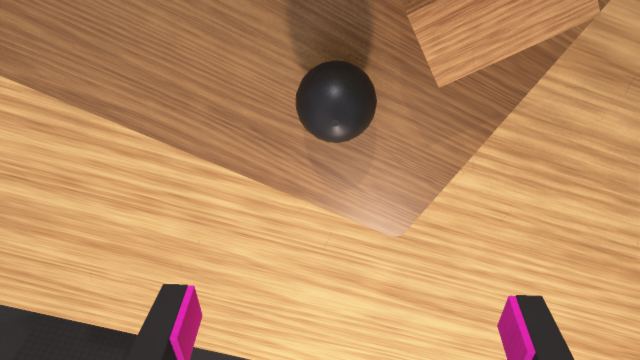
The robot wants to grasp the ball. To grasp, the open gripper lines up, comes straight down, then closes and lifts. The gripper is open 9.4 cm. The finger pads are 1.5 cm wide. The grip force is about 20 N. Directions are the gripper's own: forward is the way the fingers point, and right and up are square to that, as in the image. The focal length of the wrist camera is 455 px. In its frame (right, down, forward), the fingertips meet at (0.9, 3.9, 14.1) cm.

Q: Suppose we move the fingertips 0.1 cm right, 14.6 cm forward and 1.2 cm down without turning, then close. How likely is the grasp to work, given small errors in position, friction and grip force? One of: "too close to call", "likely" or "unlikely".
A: likely

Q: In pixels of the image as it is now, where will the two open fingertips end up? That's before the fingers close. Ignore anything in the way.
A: (268, 109) and (430, 111)

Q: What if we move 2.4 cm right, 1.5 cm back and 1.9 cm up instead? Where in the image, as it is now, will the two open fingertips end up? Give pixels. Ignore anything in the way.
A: (264, 304) and (632, 317)

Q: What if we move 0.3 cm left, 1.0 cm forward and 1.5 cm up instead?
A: (188, 243) and (493, 252)
